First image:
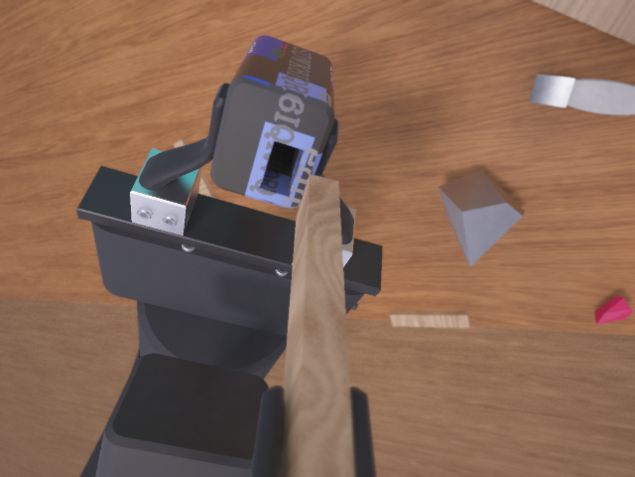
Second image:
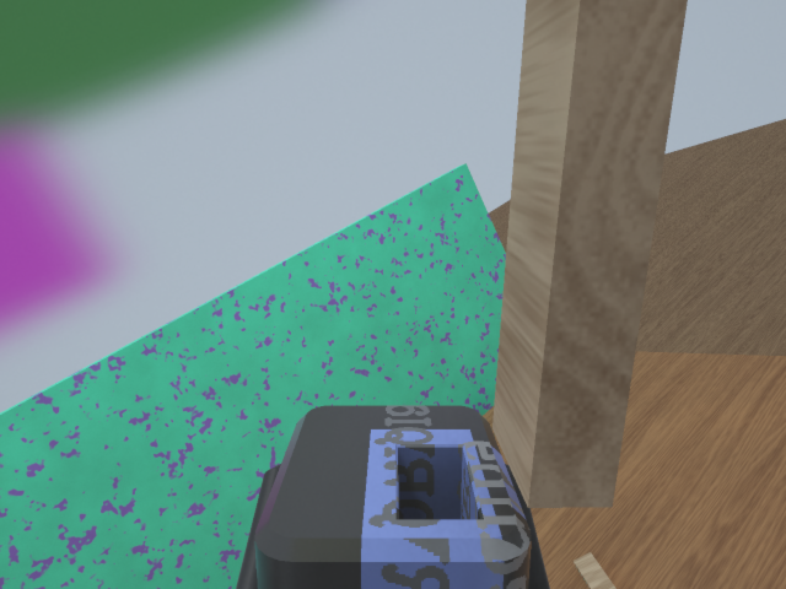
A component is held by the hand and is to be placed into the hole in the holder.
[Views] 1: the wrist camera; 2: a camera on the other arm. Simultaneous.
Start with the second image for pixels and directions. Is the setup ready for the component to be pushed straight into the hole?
No. Tilt the component's back end 2 deg further from the camera, pivoting on its tip. Roll it 3 deg clockwise, as seen from its back end. Move the component 1.1 cm to the left and 0.1 cm further from the camera. Then guide it straight in.
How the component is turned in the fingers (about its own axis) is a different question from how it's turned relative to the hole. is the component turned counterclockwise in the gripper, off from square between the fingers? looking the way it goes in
no
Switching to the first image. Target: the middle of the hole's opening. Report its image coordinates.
(281, 170)
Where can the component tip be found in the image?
(316, 199)
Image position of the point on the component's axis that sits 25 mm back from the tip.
(315, 263)
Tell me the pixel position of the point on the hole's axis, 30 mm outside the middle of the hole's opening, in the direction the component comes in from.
(269, 237)
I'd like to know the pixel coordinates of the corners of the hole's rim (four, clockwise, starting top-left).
(274, 141), (304, 150), (288, 197), (260, 188)
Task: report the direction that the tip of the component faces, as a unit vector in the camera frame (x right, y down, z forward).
[0.01, -0.63, 0.78]
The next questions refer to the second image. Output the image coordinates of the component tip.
(545, 463)
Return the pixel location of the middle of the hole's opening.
(434, 477)
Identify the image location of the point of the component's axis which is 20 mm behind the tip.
(566, 271)
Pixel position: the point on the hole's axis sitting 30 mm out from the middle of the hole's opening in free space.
(439, 199)
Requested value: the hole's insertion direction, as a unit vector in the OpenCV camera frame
[0.00, 0.98, 0.22]
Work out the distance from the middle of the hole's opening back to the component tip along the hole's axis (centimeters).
0.4
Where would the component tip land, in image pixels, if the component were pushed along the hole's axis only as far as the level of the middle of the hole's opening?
(543, 495)
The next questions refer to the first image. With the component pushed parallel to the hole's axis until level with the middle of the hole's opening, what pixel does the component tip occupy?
(316, 192)
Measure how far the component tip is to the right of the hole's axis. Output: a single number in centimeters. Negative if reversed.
1.0
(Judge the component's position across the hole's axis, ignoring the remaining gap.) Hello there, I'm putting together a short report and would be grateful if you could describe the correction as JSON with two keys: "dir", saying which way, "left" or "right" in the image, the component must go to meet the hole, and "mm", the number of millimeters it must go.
{"dir": "left", "mm": 10}
